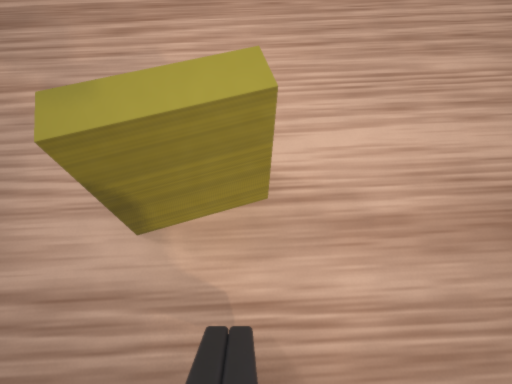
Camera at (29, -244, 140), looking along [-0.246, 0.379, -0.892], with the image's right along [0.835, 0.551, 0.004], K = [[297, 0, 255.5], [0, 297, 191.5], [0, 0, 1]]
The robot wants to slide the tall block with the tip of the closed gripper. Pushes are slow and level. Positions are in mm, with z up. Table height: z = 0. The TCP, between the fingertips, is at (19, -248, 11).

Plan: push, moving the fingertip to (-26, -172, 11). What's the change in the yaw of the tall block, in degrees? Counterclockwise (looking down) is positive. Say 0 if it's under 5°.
41
